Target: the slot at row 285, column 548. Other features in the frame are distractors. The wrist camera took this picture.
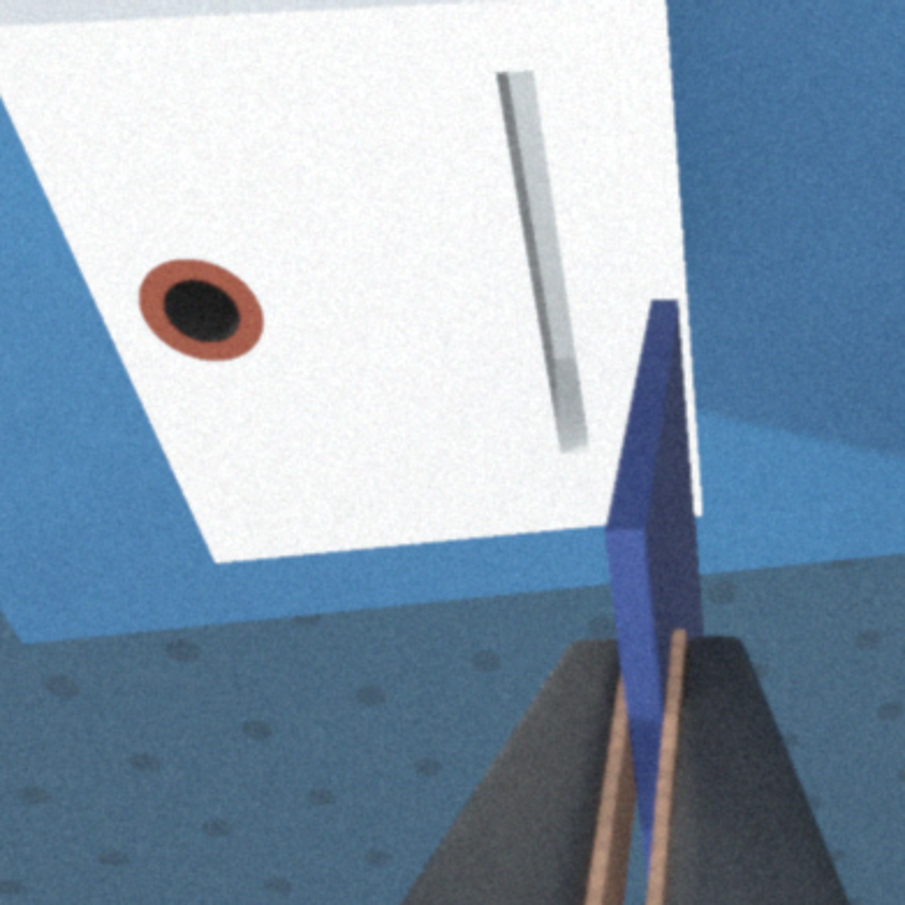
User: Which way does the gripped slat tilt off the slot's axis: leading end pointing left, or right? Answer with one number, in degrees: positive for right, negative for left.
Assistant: 7
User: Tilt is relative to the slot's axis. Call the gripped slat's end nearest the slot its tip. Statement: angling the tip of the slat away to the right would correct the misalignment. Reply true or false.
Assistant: false
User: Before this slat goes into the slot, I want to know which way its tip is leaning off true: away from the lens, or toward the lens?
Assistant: Away from the lens
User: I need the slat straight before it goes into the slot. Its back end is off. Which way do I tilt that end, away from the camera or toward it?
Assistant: Away from the camera.
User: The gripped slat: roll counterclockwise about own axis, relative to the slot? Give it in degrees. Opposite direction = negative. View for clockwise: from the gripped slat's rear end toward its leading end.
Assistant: 0
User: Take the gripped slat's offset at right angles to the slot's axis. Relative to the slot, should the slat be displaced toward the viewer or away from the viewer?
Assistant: Toward the viewer
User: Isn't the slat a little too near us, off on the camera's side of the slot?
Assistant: No
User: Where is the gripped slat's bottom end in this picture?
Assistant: [680, 484]
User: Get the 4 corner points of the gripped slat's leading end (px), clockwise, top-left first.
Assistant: [650, 298], [679, 297], [704, 640], [680, 641]
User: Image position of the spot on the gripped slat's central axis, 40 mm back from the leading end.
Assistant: [653, 730]
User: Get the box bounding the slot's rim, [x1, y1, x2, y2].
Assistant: [494, 69, 591, 454]
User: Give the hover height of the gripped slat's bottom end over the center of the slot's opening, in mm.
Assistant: 7.4 mm
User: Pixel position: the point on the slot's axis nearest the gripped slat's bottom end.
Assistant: [551, 329]
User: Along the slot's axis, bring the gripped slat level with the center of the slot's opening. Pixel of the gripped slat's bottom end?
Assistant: [673, 439]
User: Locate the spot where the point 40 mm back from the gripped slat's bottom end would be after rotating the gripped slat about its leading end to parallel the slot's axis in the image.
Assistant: [727, 801]
